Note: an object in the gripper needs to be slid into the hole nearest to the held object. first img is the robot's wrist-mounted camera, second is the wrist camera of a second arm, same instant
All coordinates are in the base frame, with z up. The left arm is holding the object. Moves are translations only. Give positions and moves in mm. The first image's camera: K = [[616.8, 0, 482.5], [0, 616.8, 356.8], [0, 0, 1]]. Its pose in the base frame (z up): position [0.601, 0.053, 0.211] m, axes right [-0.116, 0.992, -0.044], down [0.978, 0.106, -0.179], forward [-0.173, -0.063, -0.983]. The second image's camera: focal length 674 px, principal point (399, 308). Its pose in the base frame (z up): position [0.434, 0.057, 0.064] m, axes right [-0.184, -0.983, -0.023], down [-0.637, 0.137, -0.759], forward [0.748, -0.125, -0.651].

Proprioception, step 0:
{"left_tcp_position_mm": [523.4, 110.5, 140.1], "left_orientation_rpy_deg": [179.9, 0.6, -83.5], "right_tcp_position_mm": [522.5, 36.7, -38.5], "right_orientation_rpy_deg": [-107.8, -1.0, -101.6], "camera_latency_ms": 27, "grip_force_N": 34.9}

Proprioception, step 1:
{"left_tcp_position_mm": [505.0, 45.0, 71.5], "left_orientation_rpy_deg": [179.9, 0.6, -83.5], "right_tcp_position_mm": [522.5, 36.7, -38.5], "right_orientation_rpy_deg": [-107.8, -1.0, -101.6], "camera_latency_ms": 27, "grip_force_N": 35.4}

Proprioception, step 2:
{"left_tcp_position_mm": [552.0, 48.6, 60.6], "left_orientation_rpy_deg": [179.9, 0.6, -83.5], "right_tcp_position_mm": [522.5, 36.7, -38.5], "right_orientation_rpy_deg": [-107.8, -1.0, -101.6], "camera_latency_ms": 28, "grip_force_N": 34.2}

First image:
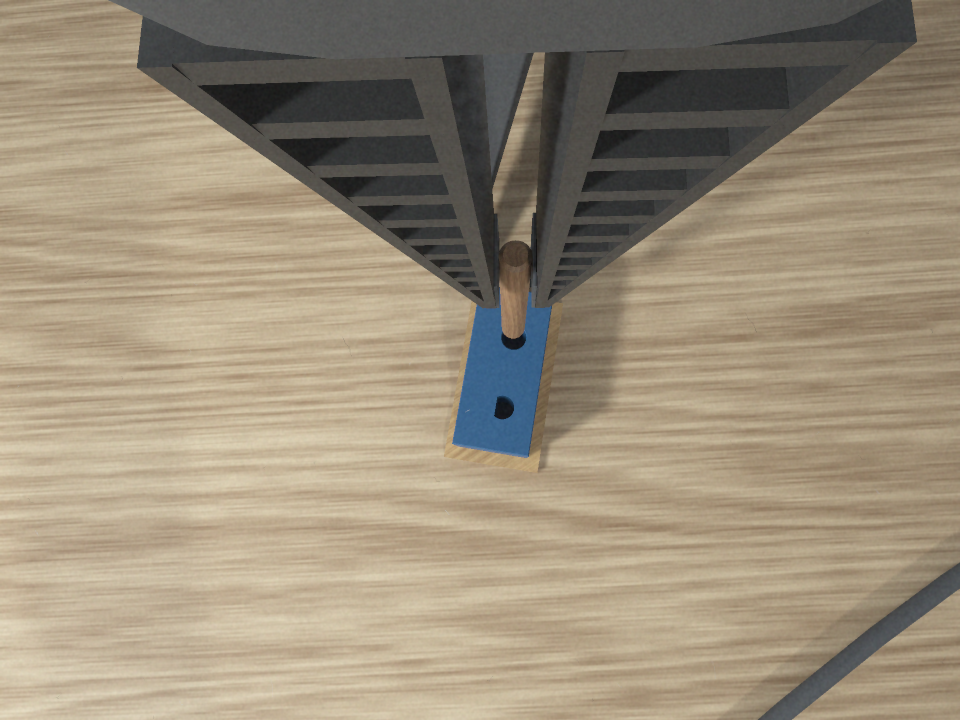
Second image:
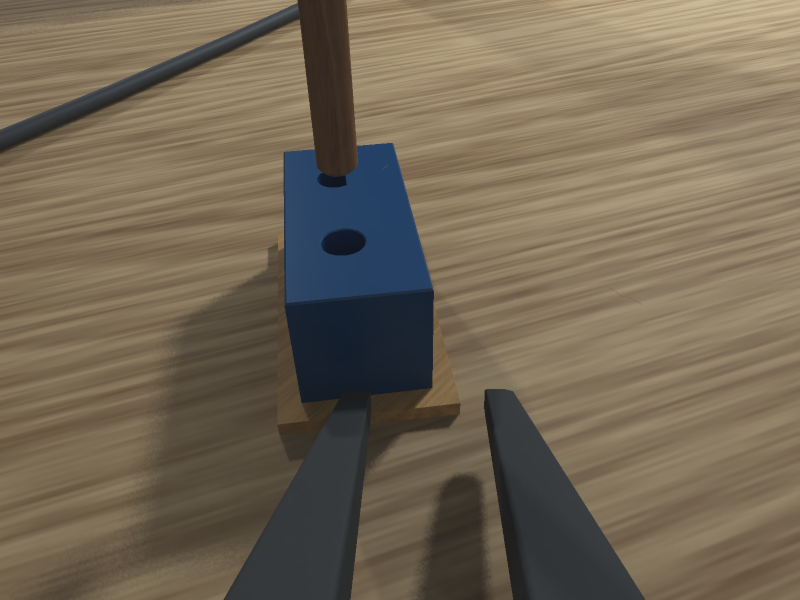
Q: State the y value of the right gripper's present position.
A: 36.7 mm
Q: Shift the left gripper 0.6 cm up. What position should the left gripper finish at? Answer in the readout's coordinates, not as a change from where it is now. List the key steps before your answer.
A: Now at [552.0, 48.6, 60.6]
Move by [0.0, 0.0, 6.0]
x: 552.0 + 0.0 = 552.0
y: 48.6 + 0.0 = 48.6
z: 60.6 + 6.0 = 66.6
So: [552.0, 48.6, 66.6]
